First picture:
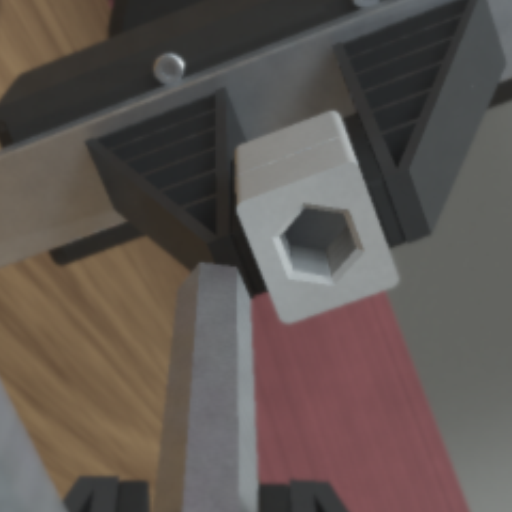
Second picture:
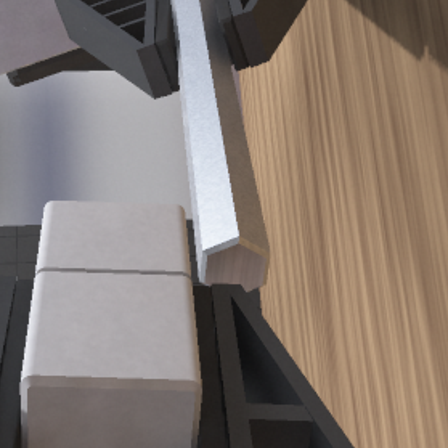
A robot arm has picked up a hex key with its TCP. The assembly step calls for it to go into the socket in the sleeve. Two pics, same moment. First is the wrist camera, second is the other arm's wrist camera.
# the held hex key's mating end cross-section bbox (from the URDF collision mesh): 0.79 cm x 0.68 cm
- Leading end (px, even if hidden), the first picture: x=213, y=292
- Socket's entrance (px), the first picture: x=318, y=244
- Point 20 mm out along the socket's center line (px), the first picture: x=334, y=315
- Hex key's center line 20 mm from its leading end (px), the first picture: x=211, y=368
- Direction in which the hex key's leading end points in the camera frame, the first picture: [0.04, -0.34, 0.94]
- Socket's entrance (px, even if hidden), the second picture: x=112, y=265
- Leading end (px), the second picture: x=235, y=270
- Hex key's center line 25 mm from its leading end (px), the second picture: x=215, y=143
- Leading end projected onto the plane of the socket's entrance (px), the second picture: x=235, y=275
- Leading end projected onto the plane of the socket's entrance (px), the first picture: x=214, y=290

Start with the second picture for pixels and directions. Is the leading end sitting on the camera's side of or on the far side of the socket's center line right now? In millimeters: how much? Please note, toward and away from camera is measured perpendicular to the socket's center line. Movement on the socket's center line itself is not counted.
2.2 mm to the far side

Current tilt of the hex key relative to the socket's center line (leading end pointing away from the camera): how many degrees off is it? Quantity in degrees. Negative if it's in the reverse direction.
1

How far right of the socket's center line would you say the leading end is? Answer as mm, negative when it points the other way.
12.1

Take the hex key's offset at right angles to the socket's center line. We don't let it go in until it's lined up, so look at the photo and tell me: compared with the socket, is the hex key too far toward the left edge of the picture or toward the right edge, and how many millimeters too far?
Toward the right edge, 12.1 mm
